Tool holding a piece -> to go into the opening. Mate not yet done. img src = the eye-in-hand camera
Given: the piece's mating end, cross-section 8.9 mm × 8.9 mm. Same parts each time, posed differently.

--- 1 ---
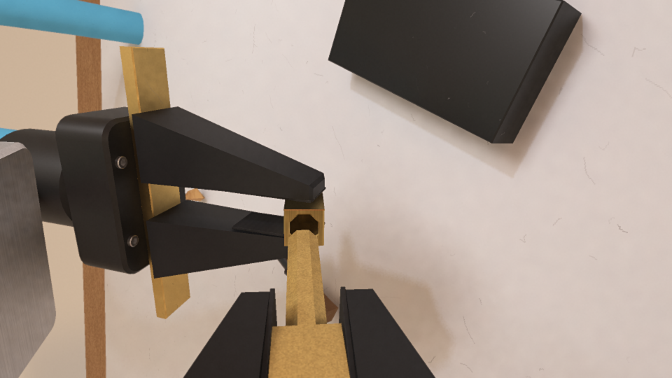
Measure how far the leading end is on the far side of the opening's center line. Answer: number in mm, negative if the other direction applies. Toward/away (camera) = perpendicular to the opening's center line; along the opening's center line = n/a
-4.5

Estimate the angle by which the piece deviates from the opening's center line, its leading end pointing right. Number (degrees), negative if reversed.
-2
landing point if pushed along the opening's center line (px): (303, 216)
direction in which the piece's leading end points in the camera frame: [-0.10, -0.37, 0.93]

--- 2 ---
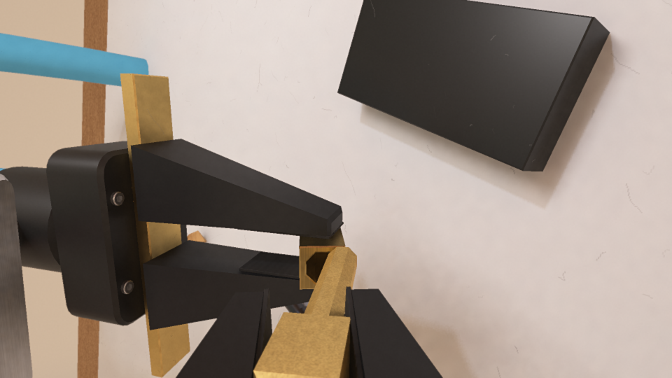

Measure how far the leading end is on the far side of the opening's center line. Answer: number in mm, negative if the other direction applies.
-2.2

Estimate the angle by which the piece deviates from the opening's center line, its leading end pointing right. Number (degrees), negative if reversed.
+12
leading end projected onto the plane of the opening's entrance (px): (342, 258)
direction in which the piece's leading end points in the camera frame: [0.13, -0.21, 0.97]

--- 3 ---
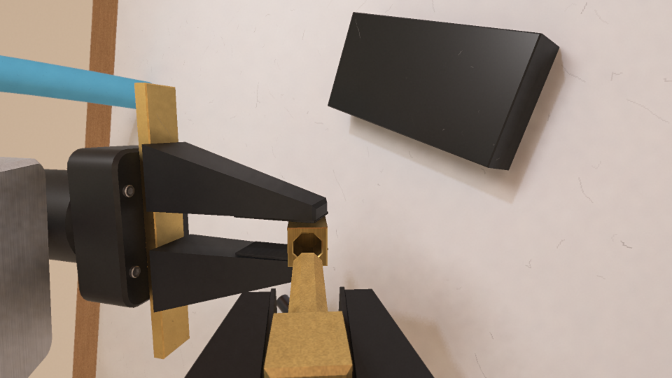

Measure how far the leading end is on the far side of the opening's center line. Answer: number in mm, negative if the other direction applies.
0.0

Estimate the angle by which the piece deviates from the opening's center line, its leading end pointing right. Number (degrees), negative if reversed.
0
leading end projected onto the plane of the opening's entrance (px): (307, 247)
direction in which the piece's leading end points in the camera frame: [-0.07, -0.15, 0.99]

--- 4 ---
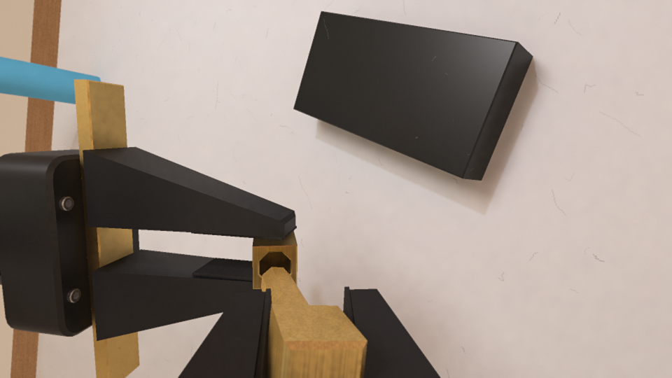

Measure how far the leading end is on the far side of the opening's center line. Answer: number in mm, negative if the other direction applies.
+1.8

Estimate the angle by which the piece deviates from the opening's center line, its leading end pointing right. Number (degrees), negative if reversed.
-6
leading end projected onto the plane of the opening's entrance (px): (275, 272)
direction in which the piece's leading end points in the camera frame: [-0.26, -0.03, 0.96]

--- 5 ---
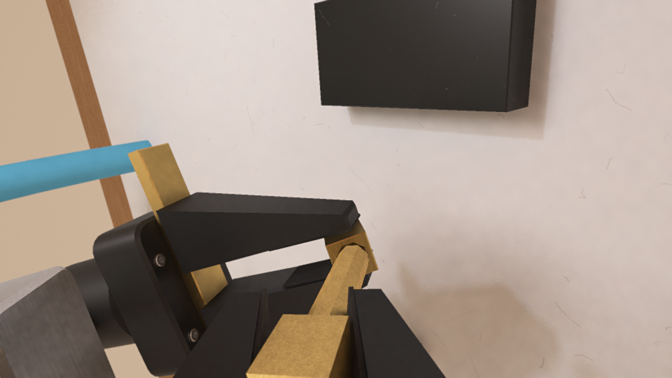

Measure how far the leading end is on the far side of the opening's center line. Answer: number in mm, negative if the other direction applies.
-4.0

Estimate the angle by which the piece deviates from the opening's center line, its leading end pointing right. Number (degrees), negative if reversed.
+16
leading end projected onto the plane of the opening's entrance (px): (349, 247)
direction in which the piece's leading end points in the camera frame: [0.20, -0.22, 0.95]

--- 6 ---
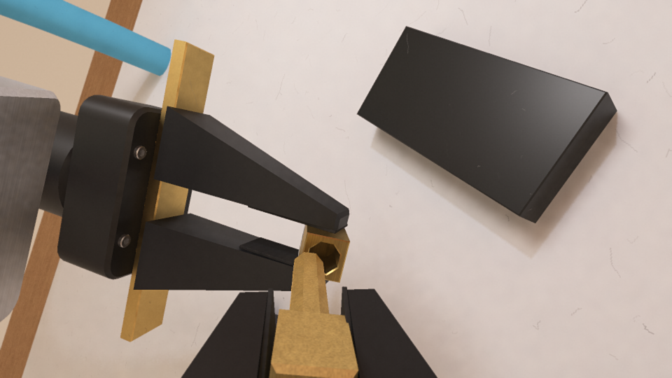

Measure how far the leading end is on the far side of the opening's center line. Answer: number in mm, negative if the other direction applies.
0.0

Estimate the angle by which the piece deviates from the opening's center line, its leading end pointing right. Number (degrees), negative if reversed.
0
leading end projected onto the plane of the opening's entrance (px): (307, 259)
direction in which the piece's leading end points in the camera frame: [-0.07, -0.15, 0.99]

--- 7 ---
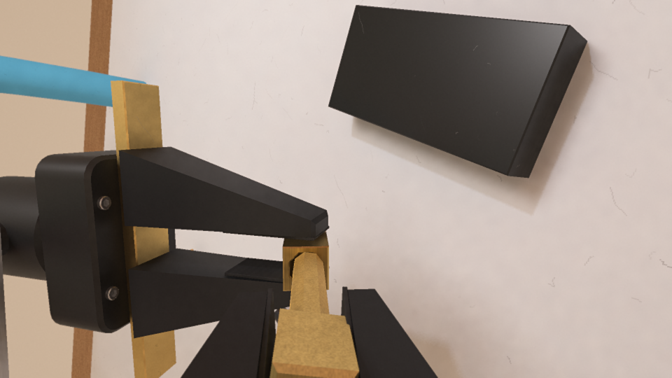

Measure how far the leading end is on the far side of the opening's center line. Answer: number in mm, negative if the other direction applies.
-1.3

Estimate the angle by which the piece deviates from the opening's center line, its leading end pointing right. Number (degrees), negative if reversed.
0
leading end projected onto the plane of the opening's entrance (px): (308, 265)
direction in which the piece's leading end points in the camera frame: [-0.07, -0.15, 0.99]

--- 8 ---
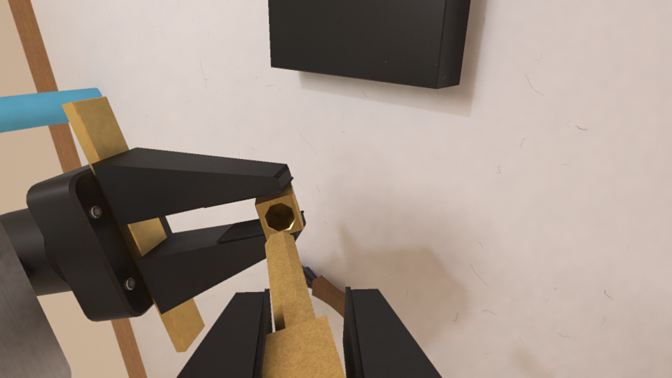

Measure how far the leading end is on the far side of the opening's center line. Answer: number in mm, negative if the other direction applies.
-0.3

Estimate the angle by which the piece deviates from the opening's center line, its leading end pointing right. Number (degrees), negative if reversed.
-4
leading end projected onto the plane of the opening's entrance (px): (279, 216)
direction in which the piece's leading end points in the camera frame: [-0.22, -0.35, 0.91]
